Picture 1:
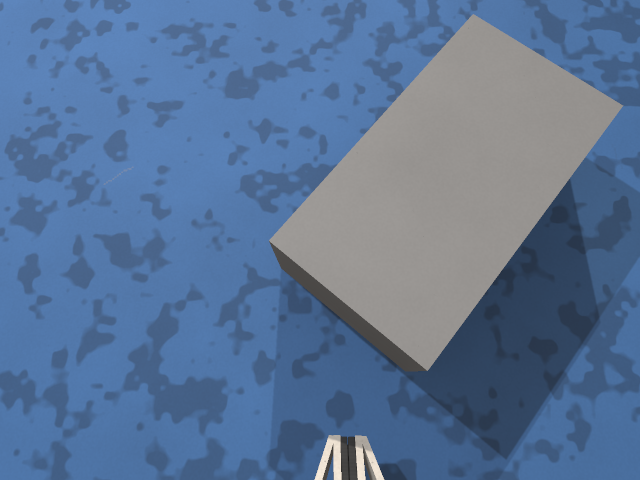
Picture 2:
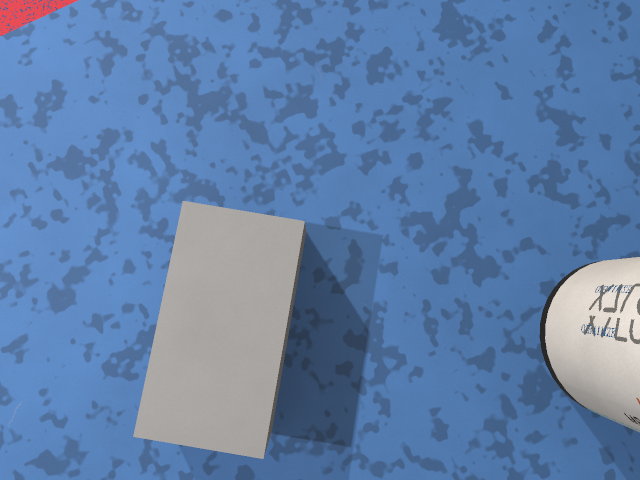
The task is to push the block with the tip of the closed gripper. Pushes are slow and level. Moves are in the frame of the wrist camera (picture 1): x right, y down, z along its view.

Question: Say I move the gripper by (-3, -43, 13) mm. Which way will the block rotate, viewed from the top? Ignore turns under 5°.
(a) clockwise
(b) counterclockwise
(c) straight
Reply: a

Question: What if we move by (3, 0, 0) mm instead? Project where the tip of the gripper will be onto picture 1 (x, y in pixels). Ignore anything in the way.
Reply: (359, 440)
